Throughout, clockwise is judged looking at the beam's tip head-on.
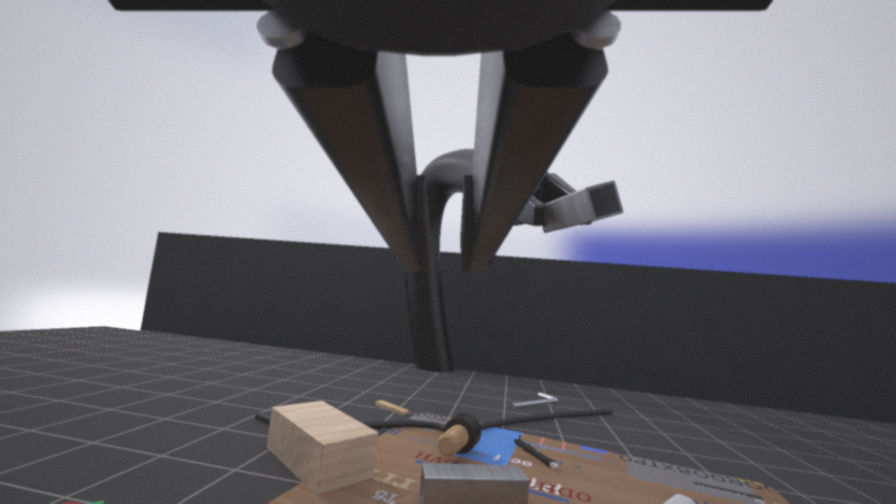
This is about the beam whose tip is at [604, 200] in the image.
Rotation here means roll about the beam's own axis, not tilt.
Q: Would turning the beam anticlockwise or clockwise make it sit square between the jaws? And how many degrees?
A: clockwise, 13.3°
